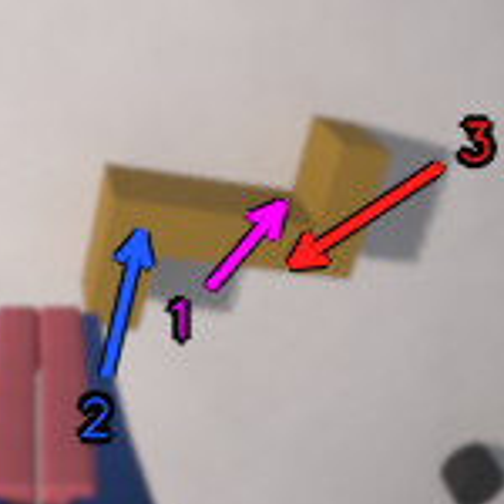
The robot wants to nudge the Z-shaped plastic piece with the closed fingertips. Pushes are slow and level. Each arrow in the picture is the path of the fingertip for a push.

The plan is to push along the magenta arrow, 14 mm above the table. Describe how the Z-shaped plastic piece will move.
It slides, and turns counterclockwise by about 10° (seen from above).
